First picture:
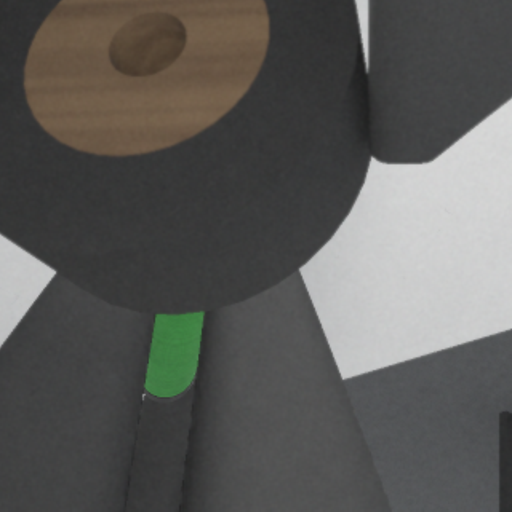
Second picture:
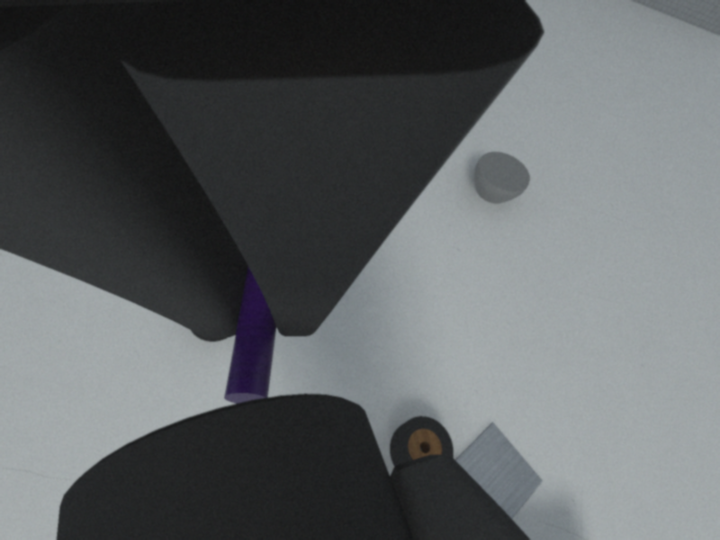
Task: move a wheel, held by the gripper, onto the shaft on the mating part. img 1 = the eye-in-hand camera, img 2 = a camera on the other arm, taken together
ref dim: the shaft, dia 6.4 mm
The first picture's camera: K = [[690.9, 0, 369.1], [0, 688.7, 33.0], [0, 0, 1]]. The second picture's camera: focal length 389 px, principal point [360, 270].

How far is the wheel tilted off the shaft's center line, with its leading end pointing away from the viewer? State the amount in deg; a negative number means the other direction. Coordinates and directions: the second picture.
11
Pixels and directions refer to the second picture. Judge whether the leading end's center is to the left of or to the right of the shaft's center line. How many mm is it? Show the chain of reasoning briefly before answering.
Leading end at [235, 461], shaft at [246, 399]
Gap along the axis ≈ 8.8 mm
Pushed straight on, it lands at [245, 395]
Its miss has a component of 1.2 px to the left
Scale that way ≈ 6.94 px/mm
Offset = 1.2 / 6.94 = 0.2 mm
Answer: 0.2 mm left
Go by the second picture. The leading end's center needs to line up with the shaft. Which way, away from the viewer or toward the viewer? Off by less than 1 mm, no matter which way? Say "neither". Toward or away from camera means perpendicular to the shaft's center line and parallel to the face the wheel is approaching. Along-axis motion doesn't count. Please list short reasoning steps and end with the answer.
The second picture: leading end at [235, 461], shaft at [246, 399]
The first picture: leading end at [204, 137], shaft at [204, 162]
Let g be the gap along the axis, d the offset away from the second picture's camera, and s the offset to the right in the second picture
s ≈ -0.2 mm
In the second picture it looks 8.0 mm out along the axis: 0.97 g + 0.25 d = 8.0
In the first picture it looks 2.6 mm out along the axis: 0.5 g + 0.83 d + 0.23 s = 2.6
Solving: g = 8.8 mm, d = -2.1 mm
Answer: away
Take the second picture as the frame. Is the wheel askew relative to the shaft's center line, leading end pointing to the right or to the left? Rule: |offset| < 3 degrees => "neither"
left
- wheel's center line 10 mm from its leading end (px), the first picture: [176, 90]
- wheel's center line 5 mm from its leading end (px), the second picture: [241, 502]
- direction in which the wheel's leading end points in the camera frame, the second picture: [-0.35, -0.73, 0.59]
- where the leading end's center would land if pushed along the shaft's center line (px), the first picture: [198, 177]
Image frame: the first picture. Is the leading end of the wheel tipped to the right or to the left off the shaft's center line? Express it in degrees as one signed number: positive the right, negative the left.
20
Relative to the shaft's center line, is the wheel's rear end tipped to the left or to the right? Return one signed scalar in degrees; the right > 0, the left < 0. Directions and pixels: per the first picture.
-20
